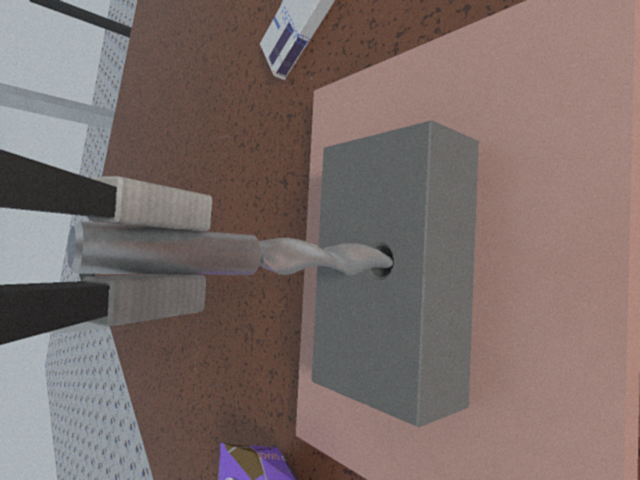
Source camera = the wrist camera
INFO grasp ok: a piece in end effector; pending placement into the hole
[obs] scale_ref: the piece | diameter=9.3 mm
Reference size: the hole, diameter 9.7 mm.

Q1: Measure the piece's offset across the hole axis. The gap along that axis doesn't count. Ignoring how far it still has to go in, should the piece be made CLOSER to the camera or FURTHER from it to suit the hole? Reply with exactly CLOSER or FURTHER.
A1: FURTHER
